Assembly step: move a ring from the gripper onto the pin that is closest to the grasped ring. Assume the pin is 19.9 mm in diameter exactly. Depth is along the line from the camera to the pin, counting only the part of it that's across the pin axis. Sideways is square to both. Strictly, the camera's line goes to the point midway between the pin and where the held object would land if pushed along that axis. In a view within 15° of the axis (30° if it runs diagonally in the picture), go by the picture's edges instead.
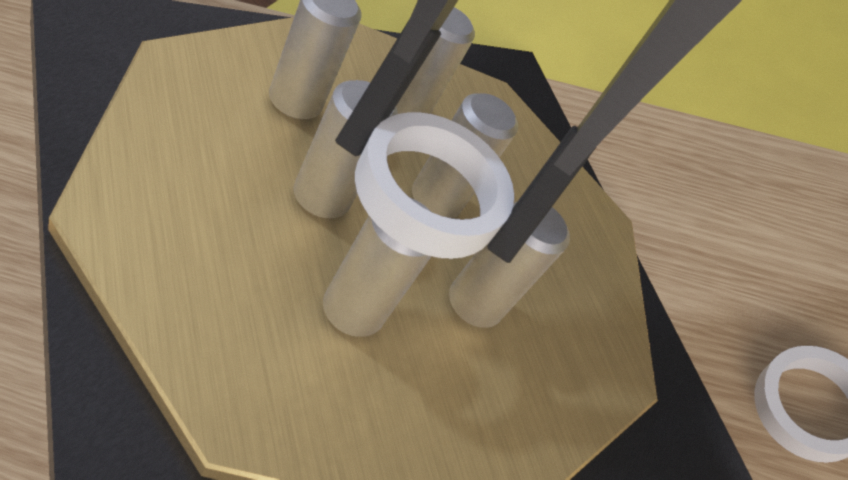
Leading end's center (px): (427, 195)
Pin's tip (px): (409, 220)
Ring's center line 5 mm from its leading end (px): (435, 183)
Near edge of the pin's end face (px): (398, 239)
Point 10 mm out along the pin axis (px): (425, 196)
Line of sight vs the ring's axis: 47°
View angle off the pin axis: 45°
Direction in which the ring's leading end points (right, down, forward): [-0.40, 0.58, 0.71]
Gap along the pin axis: 4.4 mm
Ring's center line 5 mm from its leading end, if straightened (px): (435, 183)
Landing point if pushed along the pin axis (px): (421, 205)
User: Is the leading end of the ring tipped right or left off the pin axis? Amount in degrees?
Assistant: 0°
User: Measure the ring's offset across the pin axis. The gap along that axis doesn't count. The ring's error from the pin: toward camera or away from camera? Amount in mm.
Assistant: Away from camera, 7.1 mm.
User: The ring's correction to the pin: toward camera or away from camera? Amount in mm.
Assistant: Toward camera, 7.1 mm.
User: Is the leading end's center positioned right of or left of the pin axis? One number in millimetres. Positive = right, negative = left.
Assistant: 0.4
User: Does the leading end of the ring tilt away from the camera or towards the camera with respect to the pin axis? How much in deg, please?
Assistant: 0°
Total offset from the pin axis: 7.1 mm
